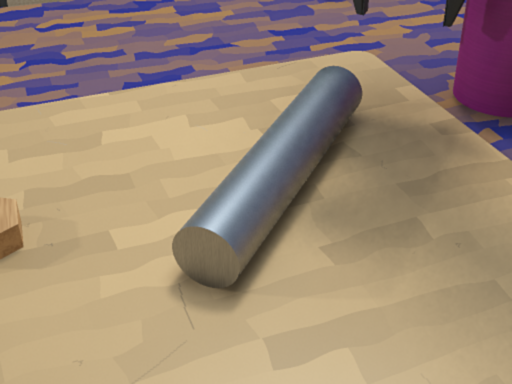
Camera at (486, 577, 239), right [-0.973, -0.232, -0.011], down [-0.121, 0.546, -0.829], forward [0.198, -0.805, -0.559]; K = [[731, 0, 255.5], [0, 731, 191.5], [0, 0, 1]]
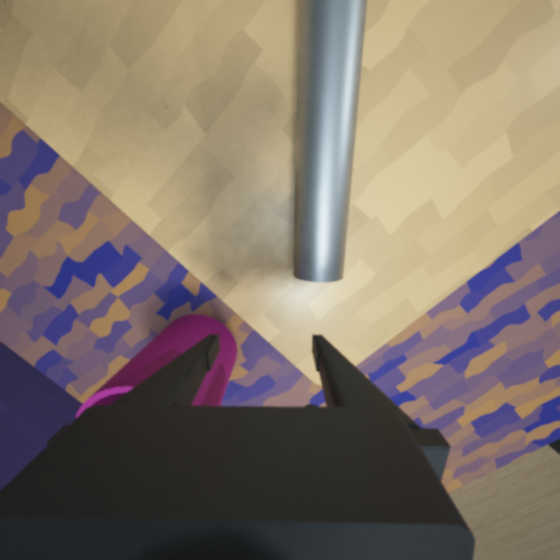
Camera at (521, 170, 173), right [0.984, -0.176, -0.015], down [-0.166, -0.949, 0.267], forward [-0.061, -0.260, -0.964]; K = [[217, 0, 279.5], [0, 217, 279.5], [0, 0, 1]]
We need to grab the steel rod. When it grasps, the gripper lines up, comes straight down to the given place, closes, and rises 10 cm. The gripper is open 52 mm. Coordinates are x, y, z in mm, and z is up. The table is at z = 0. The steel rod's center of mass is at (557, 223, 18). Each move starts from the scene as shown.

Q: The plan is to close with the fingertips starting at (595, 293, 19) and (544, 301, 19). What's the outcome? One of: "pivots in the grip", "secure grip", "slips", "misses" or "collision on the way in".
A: pivots in the grip

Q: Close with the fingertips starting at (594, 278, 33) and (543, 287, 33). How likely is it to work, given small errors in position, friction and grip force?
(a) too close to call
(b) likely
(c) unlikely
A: c

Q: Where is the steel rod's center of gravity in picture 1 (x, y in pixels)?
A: (282, 159)
